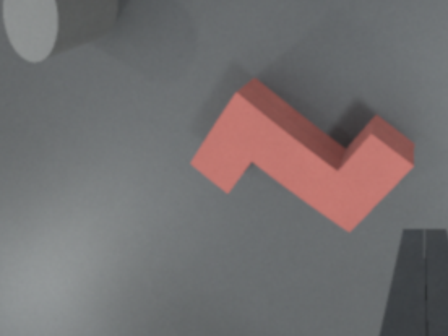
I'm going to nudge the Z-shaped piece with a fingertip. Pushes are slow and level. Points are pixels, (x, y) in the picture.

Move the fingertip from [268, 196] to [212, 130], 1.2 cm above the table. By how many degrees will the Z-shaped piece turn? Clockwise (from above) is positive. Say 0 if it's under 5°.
30
